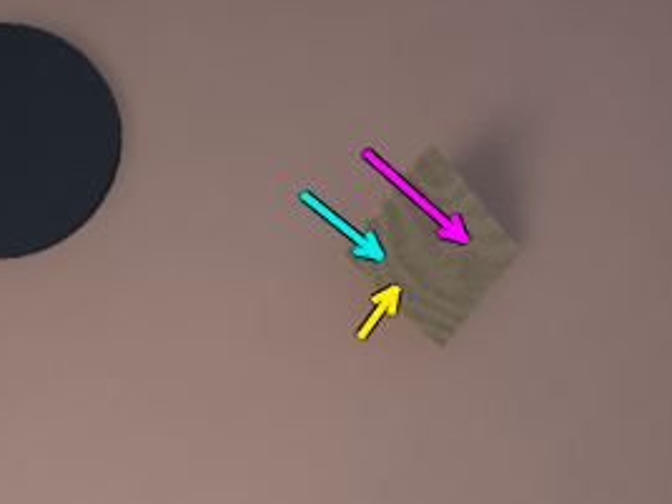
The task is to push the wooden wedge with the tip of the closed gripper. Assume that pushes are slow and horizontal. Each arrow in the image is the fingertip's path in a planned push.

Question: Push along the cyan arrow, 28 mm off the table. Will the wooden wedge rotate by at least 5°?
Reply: Yes.
